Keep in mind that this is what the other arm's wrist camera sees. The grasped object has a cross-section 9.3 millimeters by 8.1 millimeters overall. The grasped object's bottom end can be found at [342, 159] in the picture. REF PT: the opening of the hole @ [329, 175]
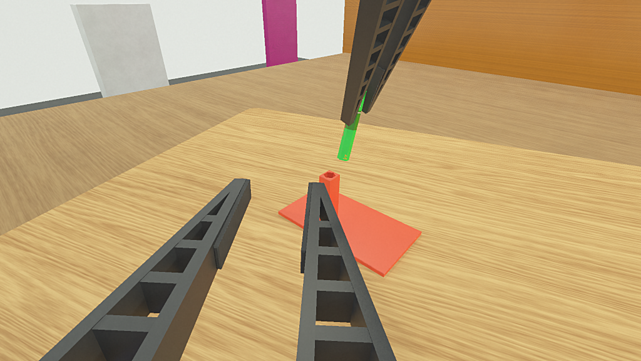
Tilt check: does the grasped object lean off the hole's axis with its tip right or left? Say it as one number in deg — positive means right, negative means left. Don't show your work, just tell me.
-11
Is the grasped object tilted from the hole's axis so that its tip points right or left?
left
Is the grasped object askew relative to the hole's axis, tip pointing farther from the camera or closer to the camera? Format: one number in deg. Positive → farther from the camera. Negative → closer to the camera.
-11
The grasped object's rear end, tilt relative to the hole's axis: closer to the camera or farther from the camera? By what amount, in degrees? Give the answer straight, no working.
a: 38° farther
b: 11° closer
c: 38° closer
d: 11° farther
d
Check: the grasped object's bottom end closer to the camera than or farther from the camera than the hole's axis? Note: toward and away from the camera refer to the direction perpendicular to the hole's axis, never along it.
farther
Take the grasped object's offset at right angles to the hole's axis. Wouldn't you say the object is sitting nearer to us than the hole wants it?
No
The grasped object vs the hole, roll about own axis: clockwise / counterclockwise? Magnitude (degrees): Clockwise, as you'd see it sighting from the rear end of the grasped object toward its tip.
Can't tell exactly from this view: probably between 12° clockwise and 27° counterclockwise. I'd look again from closer, or from another side.
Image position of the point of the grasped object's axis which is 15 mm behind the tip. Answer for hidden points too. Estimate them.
[347, 140]
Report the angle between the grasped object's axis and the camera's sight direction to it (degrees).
75
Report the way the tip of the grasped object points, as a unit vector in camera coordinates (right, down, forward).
[-0.21, 0.92, 0.34]
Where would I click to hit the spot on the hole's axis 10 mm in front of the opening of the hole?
[330, 163]
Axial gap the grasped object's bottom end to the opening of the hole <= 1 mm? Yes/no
no
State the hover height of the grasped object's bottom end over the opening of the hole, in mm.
11.5
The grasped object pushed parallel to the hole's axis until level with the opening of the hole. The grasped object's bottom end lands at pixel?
[342, 172]
